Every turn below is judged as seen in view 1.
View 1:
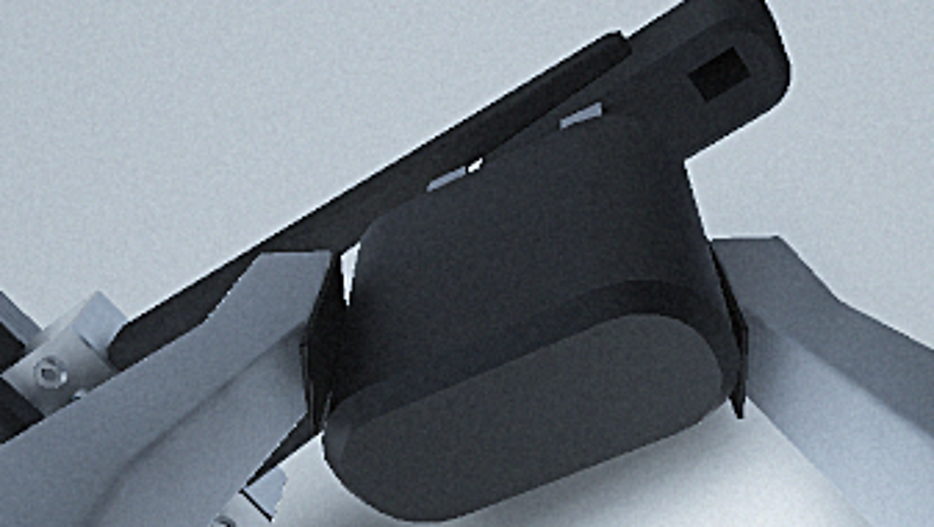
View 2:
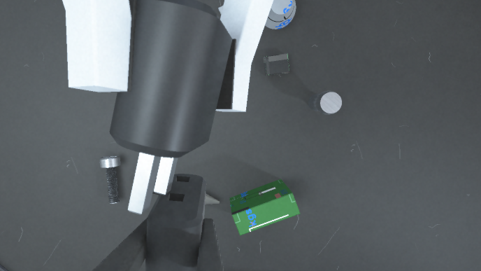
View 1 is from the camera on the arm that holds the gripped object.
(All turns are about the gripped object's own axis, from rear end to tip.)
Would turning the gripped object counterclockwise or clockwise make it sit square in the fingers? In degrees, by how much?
27° clockwise

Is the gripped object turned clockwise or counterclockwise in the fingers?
counterclockwise
